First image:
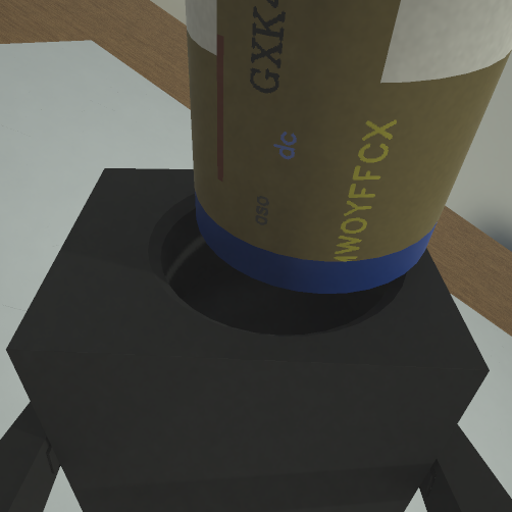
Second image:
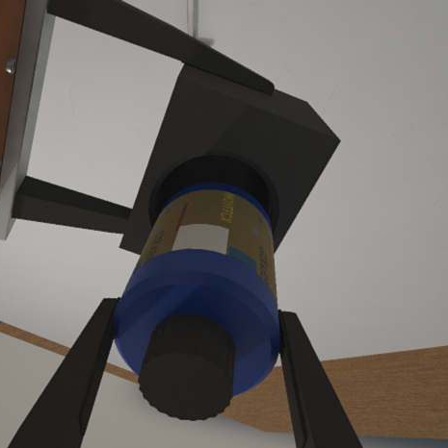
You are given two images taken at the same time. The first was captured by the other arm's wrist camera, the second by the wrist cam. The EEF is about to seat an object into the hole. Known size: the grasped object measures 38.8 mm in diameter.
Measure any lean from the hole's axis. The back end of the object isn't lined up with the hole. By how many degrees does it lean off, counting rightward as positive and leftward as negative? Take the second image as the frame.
-5°
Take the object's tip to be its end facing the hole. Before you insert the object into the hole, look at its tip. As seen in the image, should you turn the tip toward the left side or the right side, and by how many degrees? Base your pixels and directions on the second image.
The left side, 5 degrees
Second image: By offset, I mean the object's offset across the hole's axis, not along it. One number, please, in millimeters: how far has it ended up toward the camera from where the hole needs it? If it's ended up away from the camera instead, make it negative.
-6 mm
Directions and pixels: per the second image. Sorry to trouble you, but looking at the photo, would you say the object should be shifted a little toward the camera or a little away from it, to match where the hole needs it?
toward
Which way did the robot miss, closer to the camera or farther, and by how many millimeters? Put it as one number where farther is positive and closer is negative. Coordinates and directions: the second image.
+6 mm
